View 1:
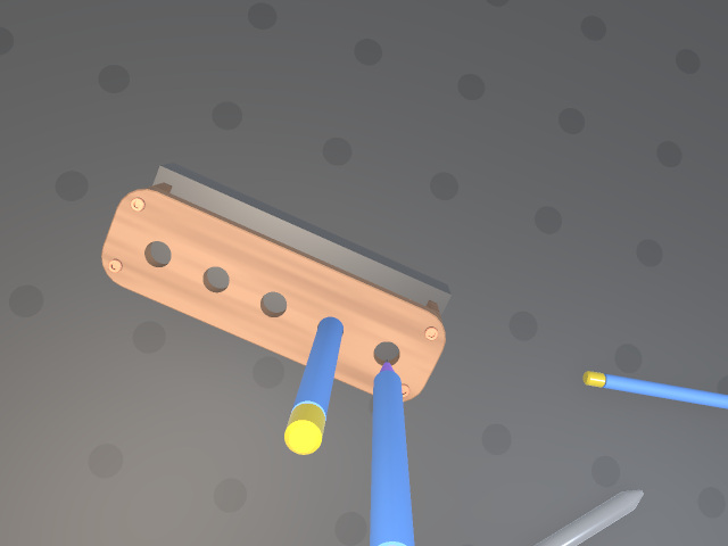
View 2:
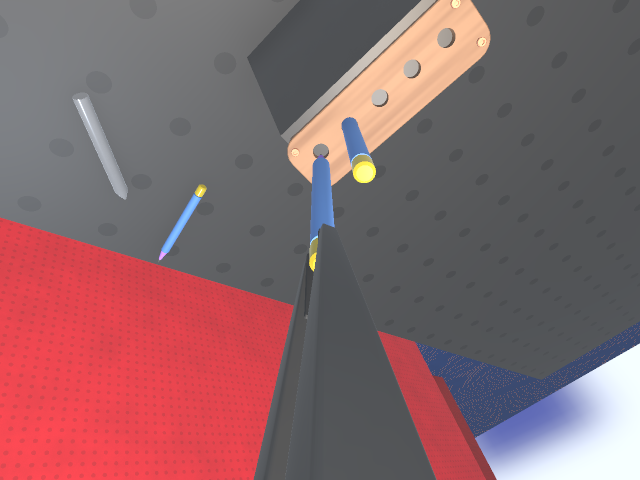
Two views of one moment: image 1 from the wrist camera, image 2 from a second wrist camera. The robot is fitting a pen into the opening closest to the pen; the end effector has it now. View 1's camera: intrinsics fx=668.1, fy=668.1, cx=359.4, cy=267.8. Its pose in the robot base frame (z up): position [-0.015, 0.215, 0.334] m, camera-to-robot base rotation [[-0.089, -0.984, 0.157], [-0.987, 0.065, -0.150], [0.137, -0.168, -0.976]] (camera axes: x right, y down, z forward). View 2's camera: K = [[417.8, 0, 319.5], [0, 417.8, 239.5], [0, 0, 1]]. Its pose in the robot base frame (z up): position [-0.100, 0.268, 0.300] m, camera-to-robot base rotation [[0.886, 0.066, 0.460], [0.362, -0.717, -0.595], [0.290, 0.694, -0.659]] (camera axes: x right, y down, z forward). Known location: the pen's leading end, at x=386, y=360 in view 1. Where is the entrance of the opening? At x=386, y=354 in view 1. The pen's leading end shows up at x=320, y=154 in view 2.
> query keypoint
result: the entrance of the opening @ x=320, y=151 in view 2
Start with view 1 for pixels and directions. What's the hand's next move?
It's lined up and straight, so push it straight in.
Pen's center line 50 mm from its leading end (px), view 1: x=389, y=443
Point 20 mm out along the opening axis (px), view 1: x=387, y=380
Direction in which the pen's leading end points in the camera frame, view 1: [0.03, -0.22, 0.97]
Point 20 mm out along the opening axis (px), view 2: x=321, y=164
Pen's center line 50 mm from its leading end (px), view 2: x=321, y=194
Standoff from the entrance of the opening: 5 mm
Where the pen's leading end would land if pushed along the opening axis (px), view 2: x=320, y=151
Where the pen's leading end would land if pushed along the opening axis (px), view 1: x=386, y=354
